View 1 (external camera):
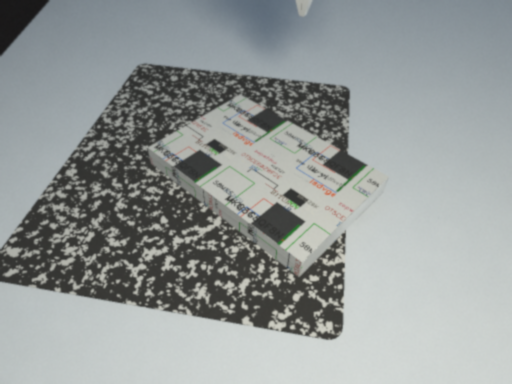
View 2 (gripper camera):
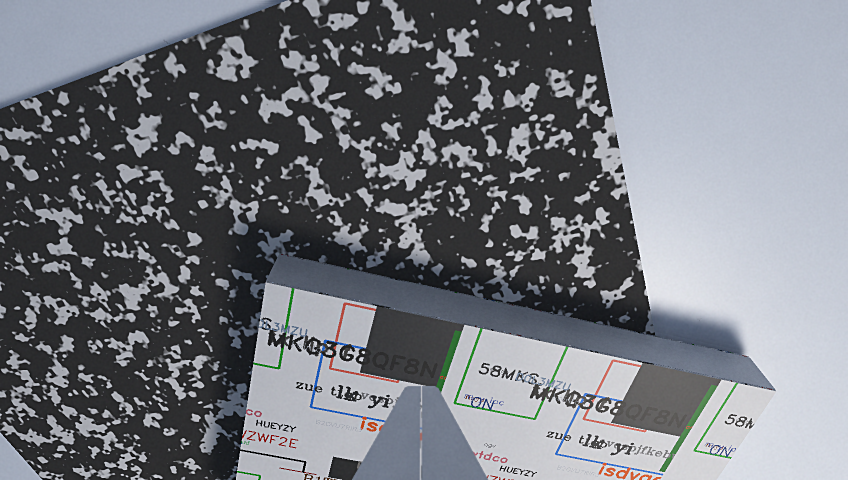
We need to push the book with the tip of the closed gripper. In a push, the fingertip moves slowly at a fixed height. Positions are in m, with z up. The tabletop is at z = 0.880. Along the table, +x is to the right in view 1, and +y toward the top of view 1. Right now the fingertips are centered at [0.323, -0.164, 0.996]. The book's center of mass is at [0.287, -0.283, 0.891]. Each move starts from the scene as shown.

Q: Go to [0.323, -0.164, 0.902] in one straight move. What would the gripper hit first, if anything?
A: Nothing

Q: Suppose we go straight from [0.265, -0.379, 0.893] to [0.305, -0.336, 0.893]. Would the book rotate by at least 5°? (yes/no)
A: yes

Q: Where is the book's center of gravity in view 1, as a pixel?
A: [264, 169]

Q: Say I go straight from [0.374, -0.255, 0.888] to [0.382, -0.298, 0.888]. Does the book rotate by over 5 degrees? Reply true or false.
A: true

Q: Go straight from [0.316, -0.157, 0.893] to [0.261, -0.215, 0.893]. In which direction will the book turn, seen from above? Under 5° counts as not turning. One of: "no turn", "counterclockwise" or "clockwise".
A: counterclockwise

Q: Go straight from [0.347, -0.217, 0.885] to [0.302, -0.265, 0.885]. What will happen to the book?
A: It slides along with almost no turn.

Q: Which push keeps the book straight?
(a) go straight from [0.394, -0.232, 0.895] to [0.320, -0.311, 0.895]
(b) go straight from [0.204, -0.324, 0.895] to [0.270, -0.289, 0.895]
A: (b)

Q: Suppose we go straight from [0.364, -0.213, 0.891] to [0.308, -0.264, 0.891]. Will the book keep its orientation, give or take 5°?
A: Yes.

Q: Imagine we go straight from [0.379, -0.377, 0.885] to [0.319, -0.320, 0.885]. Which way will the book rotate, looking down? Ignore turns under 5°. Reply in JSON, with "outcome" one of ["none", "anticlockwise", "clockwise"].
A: {"outcome": "none"}

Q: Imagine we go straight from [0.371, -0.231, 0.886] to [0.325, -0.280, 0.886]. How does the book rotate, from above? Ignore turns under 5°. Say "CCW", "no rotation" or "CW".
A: CW

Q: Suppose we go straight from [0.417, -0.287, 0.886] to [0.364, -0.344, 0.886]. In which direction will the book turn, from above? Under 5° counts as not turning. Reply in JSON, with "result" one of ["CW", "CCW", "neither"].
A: {"result": "CW"}

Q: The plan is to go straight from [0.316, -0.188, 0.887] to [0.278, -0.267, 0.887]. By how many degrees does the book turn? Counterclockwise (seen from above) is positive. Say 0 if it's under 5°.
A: 15
